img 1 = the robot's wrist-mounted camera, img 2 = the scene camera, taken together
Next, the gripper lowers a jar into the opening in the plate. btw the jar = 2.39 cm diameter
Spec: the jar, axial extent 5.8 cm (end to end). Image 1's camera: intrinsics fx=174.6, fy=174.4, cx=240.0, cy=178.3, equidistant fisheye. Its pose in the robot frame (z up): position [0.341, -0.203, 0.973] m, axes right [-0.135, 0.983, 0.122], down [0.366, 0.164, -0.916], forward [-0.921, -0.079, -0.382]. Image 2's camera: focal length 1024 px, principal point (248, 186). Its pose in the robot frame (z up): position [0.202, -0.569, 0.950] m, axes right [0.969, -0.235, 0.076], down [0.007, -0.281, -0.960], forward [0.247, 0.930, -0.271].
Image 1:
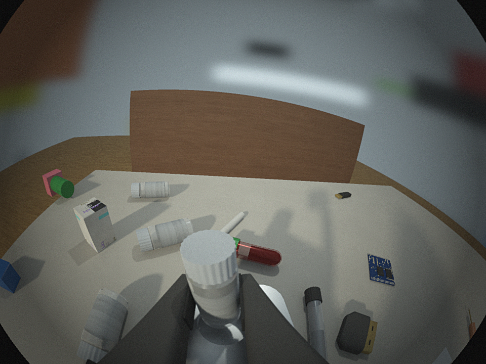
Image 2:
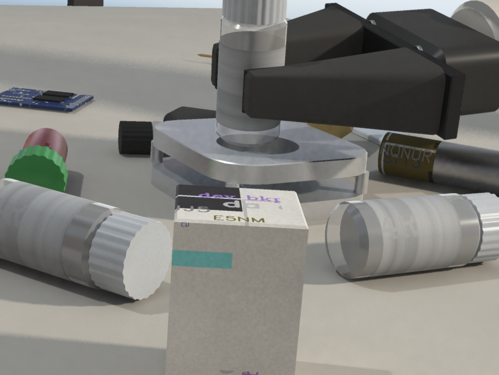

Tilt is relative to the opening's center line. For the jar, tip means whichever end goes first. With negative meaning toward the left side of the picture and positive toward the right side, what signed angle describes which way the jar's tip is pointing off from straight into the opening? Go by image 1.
+8.4°
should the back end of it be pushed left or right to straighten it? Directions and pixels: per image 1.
right
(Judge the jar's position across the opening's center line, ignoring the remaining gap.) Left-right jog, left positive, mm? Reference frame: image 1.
-2 mm
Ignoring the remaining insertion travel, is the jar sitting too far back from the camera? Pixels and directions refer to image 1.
Yes.
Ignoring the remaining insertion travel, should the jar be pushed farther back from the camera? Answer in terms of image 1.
No.
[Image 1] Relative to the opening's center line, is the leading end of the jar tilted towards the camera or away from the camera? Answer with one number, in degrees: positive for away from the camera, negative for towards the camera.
-4.2
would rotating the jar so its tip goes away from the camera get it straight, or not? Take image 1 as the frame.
yes
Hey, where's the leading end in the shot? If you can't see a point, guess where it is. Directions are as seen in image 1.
(220, 313)
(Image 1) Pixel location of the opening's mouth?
(223, 322)
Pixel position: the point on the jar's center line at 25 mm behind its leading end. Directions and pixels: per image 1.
(216, 292)
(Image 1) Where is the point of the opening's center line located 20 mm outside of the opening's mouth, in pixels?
(225, 311)
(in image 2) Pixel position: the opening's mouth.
(257, 143)
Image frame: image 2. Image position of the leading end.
(247, 136)
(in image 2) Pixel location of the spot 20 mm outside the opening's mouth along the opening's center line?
(262, 91)
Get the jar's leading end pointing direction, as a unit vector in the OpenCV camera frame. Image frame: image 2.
[-0.05, 0.90, 0.42]
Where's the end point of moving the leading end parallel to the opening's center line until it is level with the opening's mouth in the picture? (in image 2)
(246, 145)
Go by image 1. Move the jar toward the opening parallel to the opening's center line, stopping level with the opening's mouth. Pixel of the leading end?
(220, 315)
